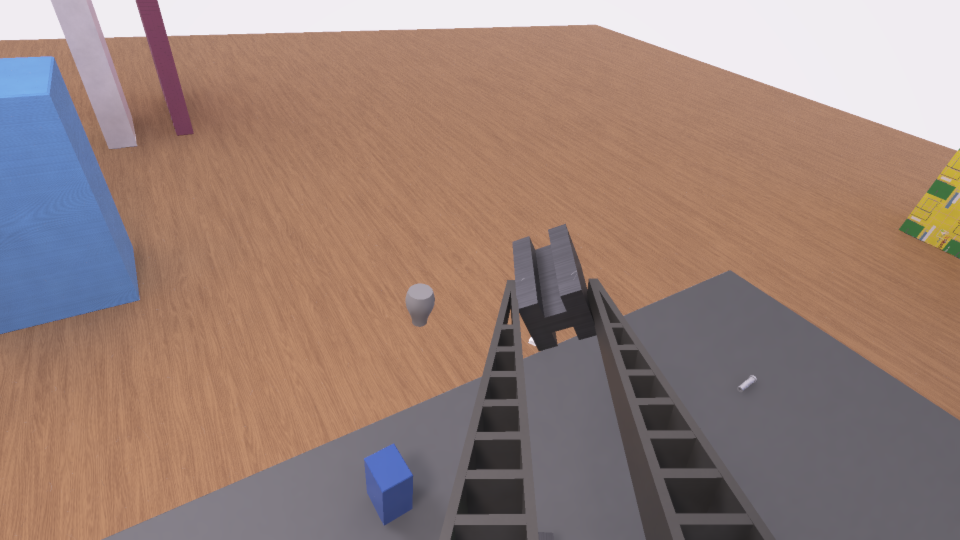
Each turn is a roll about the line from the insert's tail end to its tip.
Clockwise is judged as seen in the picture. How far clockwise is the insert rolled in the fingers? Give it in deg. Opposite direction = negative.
-21.2
